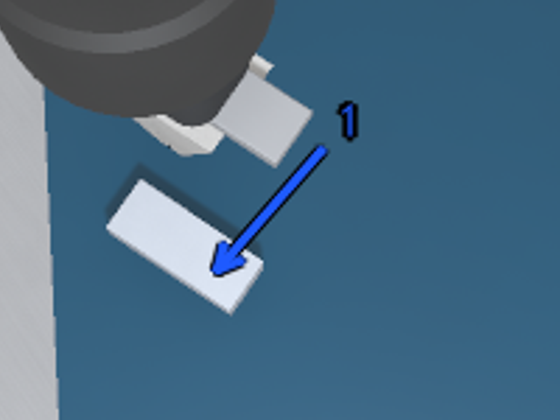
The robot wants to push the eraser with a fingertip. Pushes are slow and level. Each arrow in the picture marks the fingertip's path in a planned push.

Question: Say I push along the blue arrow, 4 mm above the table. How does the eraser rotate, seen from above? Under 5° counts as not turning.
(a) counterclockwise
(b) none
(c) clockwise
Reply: c
